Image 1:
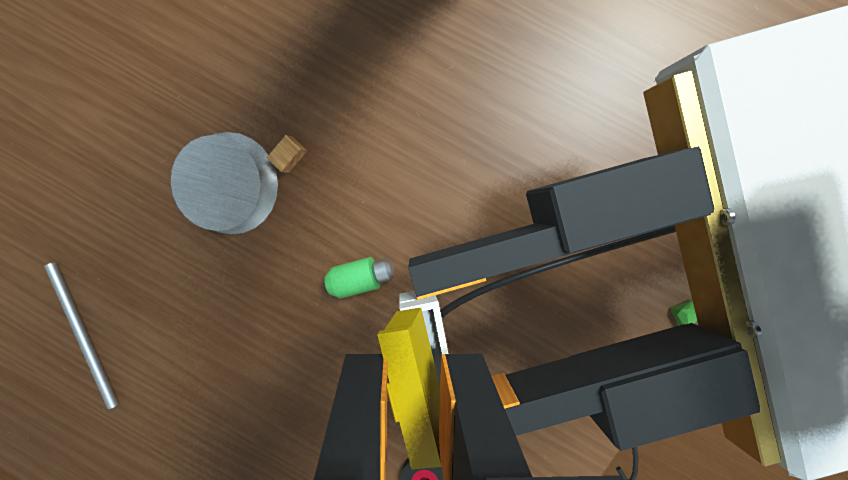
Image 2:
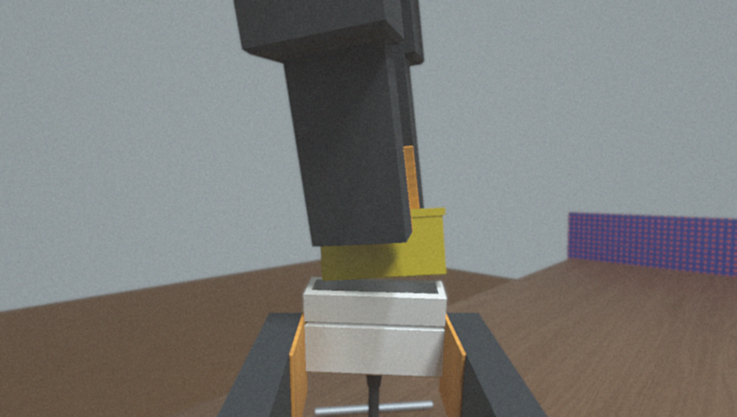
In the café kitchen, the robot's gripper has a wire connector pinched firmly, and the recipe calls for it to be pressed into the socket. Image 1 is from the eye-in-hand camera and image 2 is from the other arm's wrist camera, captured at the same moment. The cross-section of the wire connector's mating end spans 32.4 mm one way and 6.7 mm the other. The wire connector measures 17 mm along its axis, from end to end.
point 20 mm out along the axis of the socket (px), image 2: [376, 213]

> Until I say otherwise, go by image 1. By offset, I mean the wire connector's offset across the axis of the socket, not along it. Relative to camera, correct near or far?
Far

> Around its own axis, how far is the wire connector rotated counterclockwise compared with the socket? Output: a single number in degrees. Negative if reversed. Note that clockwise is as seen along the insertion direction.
1

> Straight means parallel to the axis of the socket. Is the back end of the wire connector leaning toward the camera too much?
No
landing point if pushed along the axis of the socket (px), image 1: [422, 363]
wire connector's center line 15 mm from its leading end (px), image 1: [411, 396]
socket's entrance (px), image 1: [431, 370]
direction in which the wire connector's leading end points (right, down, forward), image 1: [0.17, -0.19, 0.97]

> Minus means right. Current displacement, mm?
2 mm

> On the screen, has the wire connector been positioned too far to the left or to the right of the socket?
It has been positioned too far to the left.
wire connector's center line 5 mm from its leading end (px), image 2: [382, 257]
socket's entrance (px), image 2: [375, 286]
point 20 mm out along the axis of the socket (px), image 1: [438, 401]
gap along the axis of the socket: 2 mm
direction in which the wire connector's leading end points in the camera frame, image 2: [0.06, 1.00, -0.02]

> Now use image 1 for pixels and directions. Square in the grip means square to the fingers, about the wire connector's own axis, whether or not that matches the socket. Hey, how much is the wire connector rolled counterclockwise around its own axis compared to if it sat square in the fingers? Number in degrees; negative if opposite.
14

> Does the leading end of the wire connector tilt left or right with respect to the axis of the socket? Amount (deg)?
right, 14 degrees

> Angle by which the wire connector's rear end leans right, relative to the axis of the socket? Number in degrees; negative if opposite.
-14
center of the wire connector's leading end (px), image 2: [383, 276]
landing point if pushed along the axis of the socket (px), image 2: [383, 283]
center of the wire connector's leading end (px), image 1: [422, 366]
